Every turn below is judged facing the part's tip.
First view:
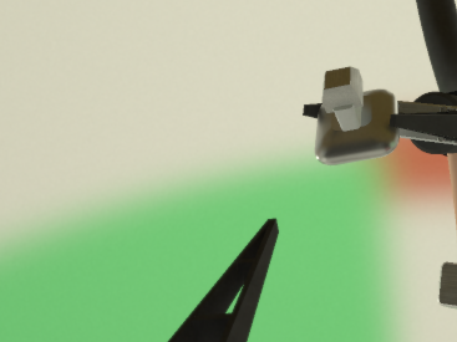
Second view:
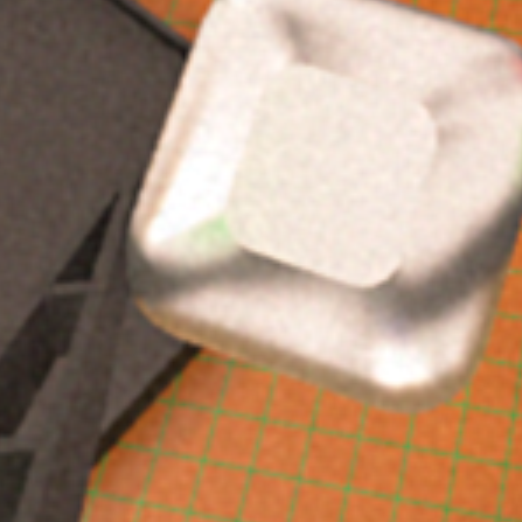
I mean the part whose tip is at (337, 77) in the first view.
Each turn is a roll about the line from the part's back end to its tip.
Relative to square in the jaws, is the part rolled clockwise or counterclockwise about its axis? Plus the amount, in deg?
22° counterclockwise

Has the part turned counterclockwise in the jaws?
yes
